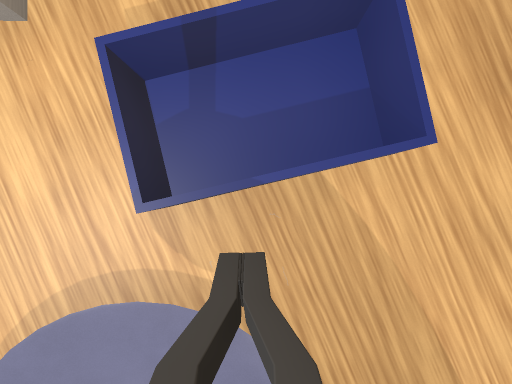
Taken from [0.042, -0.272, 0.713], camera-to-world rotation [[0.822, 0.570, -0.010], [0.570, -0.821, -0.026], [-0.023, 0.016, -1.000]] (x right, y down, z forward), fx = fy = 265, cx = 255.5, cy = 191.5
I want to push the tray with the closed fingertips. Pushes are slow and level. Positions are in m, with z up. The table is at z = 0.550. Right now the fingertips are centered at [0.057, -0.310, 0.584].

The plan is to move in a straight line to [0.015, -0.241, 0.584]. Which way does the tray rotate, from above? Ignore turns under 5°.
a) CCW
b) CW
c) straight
b

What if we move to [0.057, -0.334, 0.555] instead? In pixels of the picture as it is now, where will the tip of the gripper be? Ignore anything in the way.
[223, 286]

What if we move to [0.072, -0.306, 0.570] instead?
[271, 269]

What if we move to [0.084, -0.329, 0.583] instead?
[266, 329]
